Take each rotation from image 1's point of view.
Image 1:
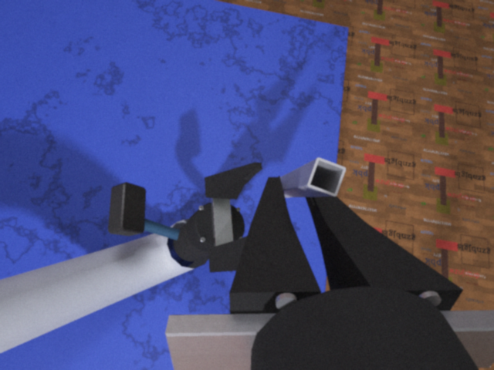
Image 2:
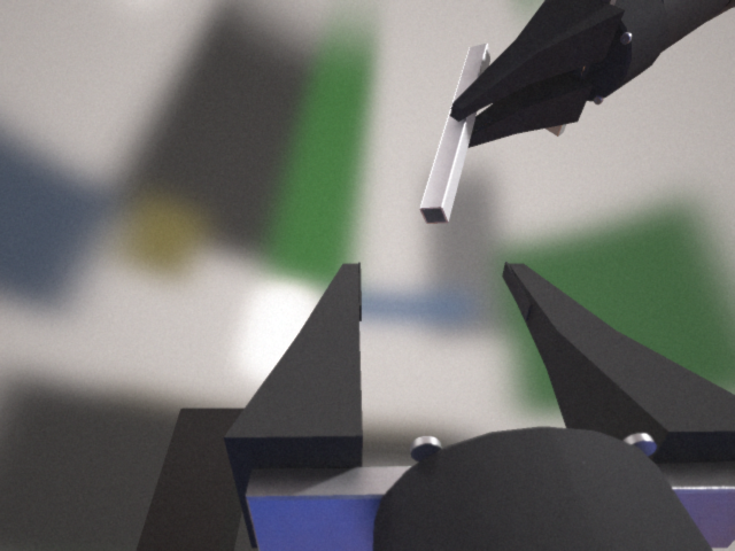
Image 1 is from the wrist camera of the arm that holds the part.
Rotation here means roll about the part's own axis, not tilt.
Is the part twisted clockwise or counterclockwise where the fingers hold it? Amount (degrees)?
Clockwise, 21°

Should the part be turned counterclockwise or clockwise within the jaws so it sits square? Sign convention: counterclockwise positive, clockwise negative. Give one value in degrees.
21
